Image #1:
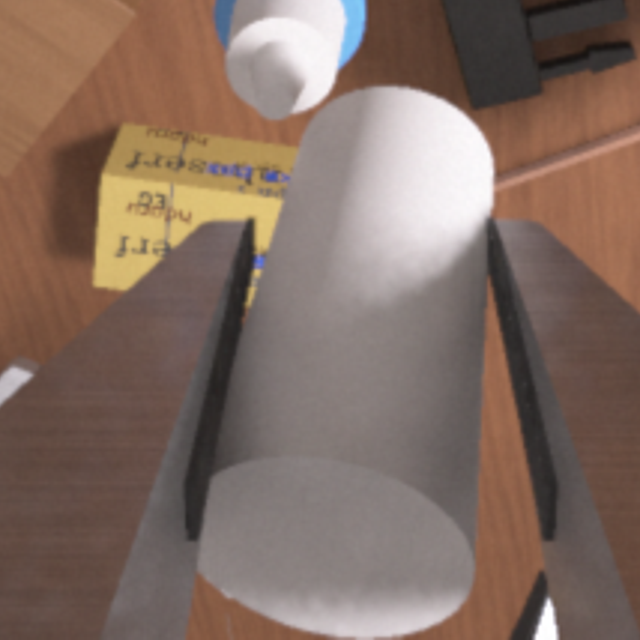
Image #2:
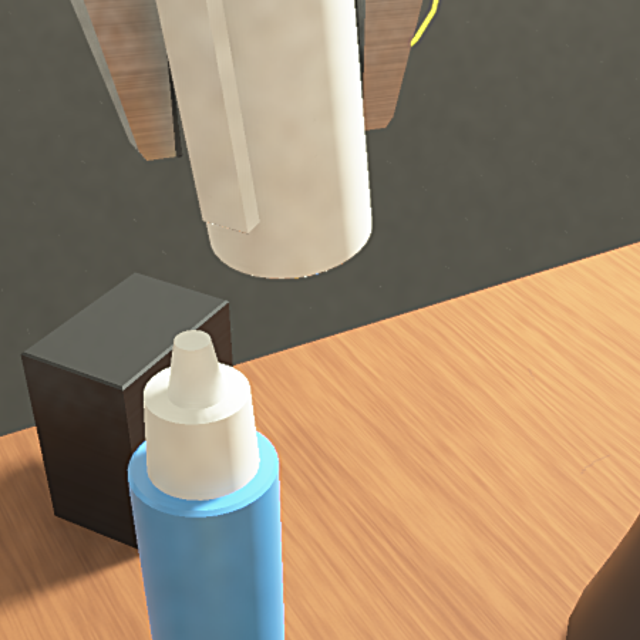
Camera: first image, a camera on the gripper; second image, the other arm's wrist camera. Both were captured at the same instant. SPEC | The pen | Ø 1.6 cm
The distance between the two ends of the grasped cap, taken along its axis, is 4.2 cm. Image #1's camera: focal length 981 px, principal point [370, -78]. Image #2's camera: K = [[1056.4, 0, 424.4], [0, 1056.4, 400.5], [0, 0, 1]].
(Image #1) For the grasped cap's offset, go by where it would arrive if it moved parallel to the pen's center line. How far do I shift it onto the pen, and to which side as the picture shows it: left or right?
14 mm to the left
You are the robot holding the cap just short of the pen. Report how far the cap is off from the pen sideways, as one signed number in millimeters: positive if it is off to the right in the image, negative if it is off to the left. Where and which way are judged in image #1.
+14 mm
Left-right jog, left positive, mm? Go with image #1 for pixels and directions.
14 mm
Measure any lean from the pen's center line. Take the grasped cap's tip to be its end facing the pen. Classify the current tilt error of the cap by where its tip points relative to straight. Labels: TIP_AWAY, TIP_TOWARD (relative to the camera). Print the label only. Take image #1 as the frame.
TIP_TOWARD
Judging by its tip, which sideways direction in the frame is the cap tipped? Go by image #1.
Right
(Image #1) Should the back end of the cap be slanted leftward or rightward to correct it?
It should be slanted rightward.
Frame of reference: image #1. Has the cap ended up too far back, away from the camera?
No
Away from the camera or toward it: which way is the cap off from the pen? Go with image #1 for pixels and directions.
toward
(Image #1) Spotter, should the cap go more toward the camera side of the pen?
No
